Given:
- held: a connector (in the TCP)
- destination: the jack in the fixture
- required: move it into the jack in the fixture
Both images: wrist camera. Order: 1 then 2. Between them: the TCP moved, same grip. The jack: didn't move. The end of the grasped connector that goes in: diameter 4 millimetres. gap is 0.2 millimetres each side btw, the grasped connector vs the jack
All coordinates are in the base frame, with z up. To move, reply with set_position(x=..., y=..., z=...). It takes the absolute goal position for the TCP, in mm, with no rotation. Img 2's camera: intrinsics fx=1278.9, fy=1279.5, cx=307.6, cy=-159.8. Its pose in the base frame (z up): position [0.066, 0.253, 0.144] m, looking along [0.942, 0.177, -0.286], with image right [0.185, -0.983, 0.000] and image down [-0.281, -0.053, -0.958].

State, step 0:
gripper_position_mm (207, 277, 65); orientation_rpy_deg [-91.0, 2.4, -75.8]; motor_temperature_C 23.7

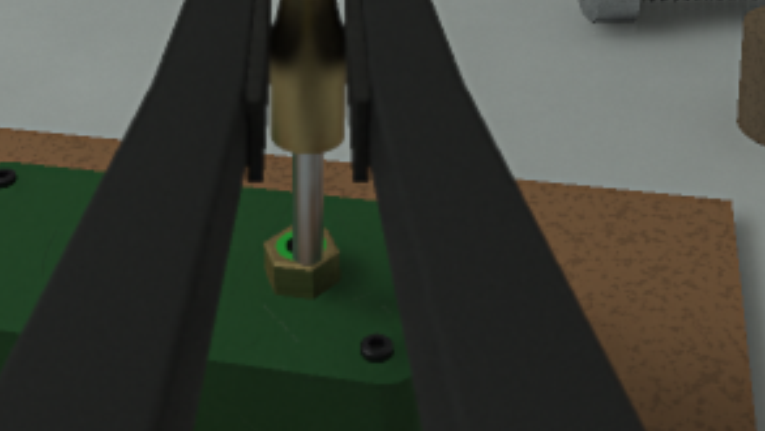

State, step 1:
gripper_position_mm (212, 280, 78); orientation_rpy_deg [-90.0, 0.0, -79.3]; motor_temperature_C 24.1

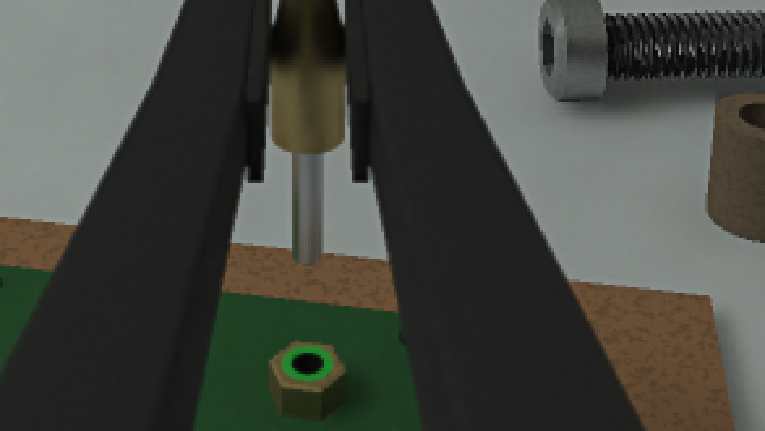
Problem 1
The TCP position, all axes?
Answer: (212, 280, 78)

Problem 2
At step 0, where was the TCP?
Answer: (207, 277, 65)

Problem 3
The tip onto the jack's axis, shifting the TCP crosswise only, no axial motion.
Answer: set_position(x=212, y=280, z=78)

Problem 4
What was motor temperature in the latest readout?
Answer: 24.1 C
